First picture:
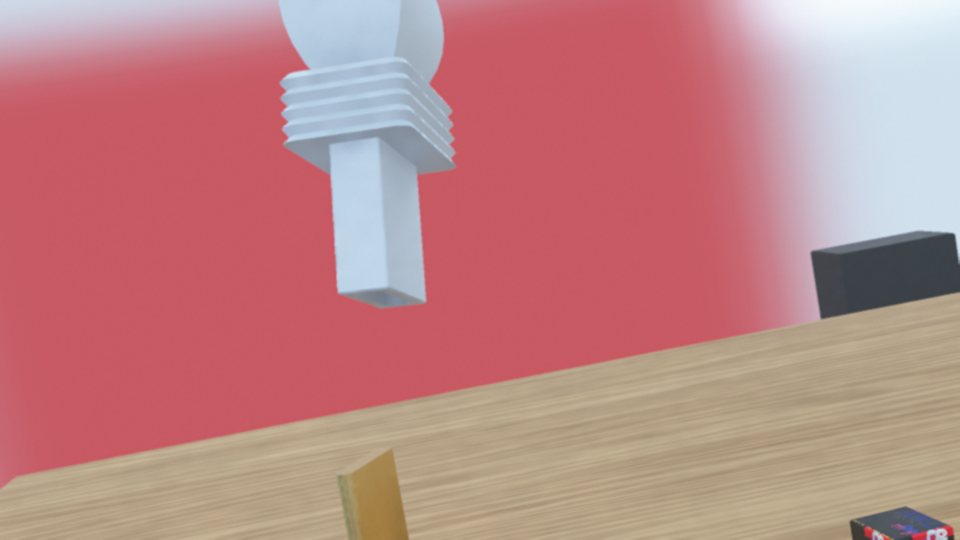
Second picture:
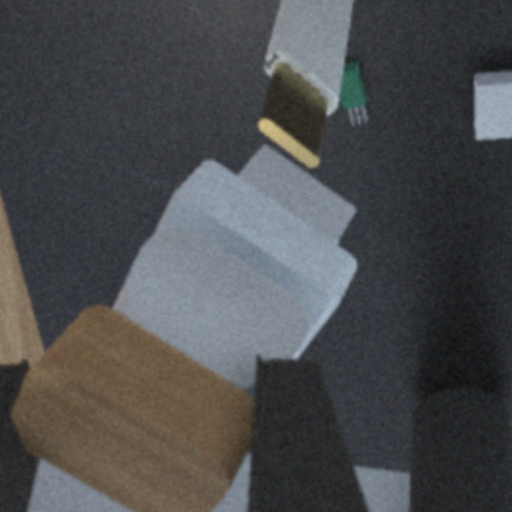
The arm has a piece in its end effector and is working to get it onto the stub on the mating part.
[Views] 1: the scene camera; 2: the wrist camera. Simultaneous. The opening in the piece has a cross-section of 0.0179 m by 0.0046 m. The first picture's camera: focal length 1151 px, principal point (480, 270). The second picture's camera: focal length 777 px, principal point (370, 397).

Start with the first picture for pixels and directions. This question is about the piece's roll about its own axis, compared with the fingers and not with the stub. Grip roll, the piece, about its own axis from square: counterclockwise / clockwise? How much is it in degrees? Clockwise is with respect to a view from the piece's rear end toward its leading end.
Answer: clockwise, 31 degrees
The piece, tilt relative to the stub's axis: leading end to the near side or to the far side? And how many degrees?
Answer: near side, 13 degrees
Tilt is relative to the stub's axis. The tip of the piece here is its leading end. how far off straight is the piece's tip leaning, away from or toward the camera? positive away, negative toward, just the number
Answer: -13°
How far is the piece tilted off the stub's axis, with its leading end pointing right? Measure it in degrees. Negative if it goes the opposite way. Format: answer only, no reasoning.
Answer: -7
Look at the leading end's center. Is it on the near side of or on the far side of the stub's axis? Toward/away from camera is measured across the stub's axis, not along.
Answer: near side
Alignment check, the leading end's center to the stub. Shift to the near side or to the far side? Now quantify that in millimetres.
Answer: far side, 4.8 mm
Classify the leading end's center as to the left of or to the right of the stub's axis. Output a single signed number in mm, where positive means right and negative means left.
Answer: 8.3
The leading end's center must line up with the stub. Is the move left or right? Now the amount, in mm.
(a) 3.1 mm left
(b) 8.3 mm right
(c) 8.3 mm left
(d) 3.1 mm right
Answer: c
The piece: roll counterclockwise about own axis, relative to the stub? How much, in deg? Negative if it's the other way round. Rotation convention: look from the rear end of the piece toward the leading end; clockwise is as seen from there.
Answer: 12
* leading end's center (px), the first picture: (384, 299)
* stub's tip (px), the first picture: (364, 460)
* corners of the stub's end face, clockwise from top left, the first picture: (332, 475), (378, 447), (395, 446), (350, 474)
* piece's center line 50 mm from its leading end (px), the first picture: (365, 17)
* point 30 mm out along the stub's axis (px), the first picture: (332, 290)
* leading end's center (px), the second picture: (301, 191)
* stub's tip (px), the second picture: (289, 144)
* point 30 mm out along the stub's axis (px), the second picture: (272, 226)
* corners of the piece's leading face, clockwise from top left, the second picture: (264, 142), (357, 207), (336, 237), (246, 175)
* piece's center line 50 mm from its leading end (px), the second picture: (202, 334)
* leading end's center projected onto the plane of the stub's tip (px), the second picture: (314, 117)
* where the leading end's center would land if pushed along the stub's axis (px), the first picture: (413, 456)
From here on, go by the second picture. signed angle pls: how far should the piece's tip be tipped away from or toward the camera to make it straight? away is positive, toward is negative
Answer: -7°
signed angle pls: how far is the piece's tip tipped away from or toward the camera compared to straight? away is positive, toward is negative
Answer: +7°
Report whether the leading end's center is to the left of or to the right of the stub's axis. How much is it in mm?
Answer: right, 4.5 mm
